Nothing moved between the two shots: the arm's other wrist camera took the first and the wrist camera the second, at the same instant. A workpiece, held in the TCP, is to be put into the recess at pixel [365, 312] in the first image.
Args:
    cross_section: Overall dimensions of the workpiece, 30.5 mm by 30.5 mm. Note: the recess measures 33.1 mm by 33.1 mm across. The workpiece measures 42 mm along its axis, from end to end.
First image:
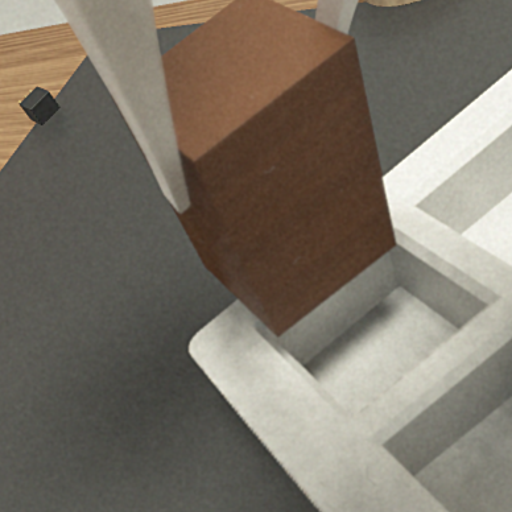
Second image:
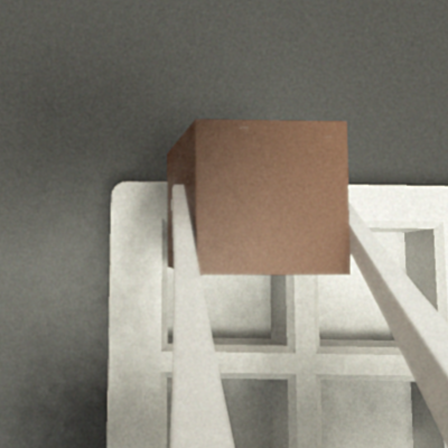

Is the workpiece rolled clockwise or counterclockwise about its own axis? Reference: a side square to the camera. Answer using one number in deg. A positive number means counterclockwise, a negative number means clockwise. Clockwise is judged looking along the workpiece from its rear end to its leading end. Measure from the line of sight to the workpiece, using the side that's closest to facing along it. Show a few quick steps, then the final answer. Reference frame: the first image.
Across its leading end, its midline runs from (239, 300) to (351, 213)
Square to the camera, that would run from (230, 285) to (363, 226)
So it's rolled about 21° counterclockwise
=> 21
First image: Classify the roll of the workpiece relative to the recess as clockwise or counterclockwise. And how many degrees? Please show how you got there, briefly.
Across its leading end, its midline runs from (239, 300) to (351, 213)
Matched to the recess, that would run from (238, 299) to (351, 213)
So it's rolled about 1° counterclockwise
=> Counterclockwise, 1°
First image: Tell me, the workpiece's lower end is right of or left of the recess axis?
Left
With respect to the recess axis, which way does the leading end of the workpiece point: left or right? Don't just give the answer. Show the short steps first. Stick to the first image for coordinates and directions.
Leading end at (295, 256)
30 mm back along its center line: (248, 133)
If it were straight, that would be at (236, 137)
The difference has a component of 12.5 px right
At about 5.78 px/mm, that's 12.5 / 5.78 = 2.2 mm
Its rear end leans asin(2.2 / 30) = 4° that way, so its leading end points left
=> Left
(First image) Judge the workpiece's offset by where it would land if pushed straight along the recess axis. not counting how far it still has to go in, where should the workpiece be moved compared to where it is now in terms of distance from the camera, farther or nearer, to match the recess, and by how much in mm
nearer, 18.3 mm
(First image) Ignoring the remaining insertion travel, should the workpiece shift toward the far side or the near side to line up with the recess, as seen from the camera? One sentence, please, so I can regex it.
It should shift toward the near side.
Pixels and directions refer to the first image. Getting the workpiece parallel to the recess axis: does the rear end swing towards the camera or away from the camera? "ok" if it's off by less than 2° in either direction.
ok
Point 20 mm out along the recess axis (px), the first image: (336, 241)
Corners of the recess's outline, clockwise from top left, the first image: (262, 325), (379, 226), (487, 298), (349, 411)
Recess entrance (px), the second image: (227, 284)
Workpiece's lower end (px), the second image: (223, 210)
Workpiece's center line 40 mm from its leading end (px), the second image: (269, 197)
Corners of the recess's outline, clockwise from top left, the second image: (168, 223), (286, 225), (289, 346), (167, 344)
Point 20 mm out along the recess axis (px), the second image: (242, 286)
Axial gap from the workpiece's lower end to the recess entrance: 5.8 mm
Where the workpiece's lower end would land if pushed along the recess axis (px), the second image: (219, 212)
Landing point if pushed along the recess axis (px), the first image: (304, 275)
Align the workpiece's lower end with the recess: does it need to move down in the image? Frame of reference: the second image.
Yes
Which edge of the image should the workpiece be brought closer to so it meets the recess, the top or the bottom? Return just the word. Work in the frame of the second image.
bottom
